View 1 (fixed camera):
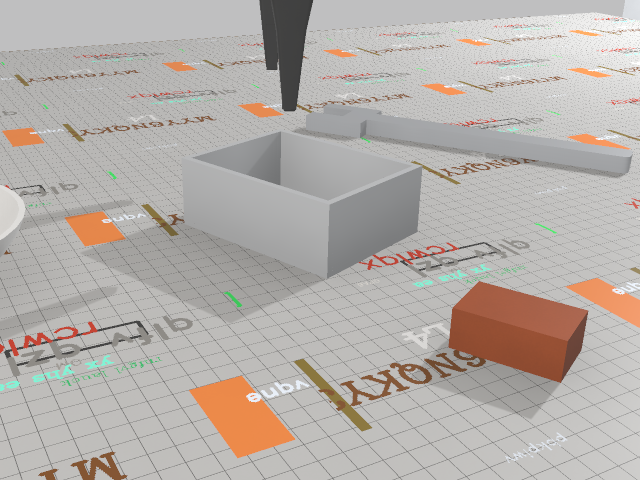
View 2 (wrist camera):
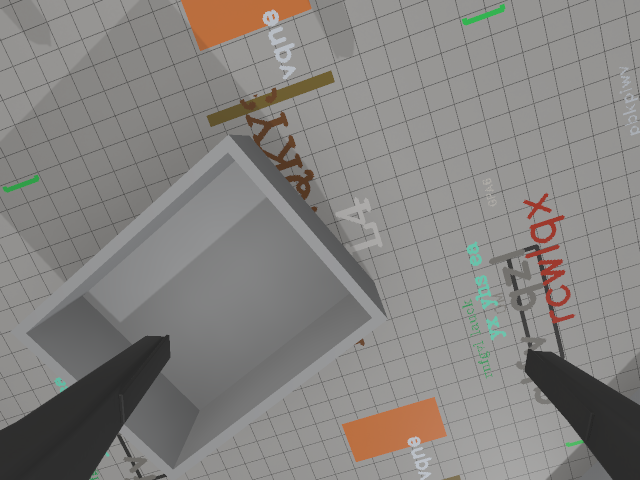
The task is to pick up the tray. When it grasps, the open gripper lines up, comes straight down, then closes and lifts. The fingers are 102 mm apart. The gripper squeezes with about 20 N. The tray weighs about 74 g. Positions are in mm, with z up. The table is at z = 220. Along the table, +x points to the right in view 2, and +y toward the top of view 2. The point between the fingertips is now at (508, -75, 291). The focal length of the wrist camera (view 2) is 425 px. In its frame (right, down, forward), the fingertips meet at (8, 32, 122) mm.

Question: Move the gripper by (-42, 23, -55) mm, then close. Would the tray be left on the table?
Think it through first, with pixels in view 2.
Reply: Open fingertips: (109, 227) and (363, 237)
Their height above the table: 15 mm
Way in: clear.
The fingers overlap it by 25 mm from their tips.
They meet a corner or a slope.
That's too steep for friction to hold.
Answer: Yes

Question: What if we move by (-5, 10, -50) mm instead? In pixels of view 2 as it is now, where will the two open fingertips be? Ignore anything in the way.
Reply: (198, 262) and (456, 273)

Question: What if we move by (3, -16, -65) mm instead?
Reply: (231, 311) and (461, 320)
